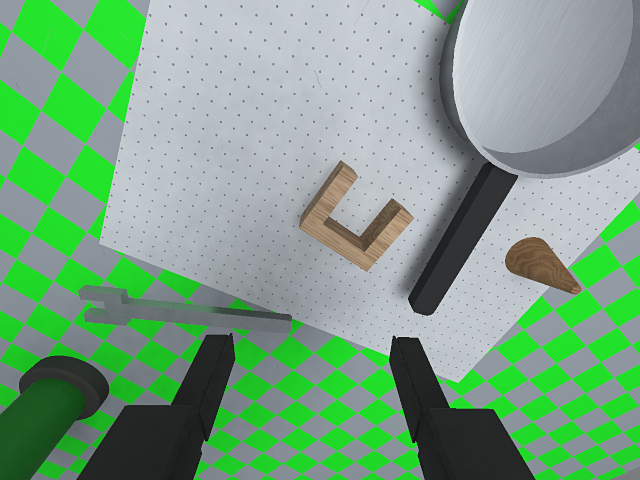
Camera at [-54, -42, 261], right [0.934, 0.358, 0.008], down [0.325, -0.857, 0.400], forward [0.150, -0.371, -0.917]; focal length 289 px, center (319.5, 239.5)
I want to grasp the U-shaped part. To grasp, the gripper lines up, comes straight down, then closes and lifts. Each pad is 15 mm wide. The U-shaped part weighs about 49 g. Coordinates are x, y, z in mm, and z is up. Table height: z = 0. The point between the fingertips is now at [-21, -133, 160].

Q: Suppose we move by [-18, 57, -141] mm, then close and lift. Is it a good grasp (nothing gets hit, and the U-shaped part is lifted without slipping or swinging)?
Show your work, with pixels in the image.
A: Open fingertips: [275, 162] and [362, 164]
Their height above the table: 19 mm
Way in: clear.
The fingers overlap it by 14 mm from their tips.
They meet a corner or a slope.
That's too steep for friction to hold.
Answer: No.
